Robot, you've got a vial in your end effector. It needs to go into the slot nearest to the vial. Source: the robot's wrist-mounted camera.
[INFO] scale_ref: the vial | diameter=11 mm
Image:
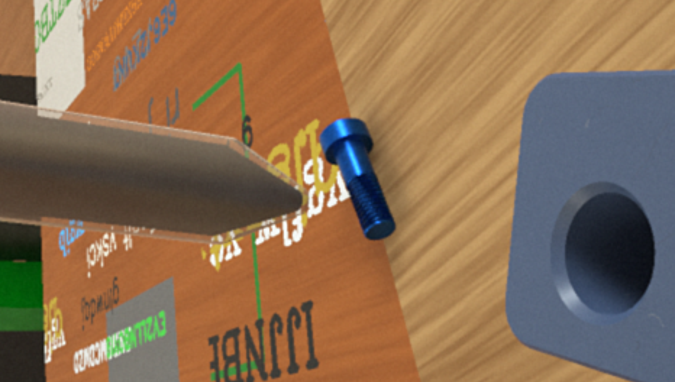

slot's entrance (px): (599, 253)
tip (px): (302, 201)
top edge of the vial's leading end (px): (303, 188)
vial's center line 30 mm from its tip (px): (41, 166)
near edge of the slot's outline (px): (646, 256)
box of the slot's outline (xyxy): [556, 191, 646, 315]
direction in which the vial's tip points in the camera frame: [0.90, 0.11, 0.42]
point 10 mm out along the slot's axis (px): (522, 251)
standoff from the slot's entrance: 34.0 mm
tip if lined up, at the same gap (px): (321, 245)
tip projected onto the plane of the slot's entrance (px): (572, 212)
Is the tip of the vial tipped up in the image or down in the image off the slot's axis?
down
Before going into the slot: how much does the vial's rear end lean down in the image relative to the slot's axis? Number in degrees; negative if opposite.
-4
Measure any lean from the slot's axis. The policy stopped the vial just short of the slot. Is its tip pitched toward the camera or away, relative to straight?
Its tip is pitched away from the camera.
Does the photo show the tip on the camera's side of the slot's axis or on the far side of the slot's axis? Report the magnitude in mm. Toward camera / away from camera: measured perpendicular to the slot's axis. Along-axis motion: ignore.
far side, 4.4 mm
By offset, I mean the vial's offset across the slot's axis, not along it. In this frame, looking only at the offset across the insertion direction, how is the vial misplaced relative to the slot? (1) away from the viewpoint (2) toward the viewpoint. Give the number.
1
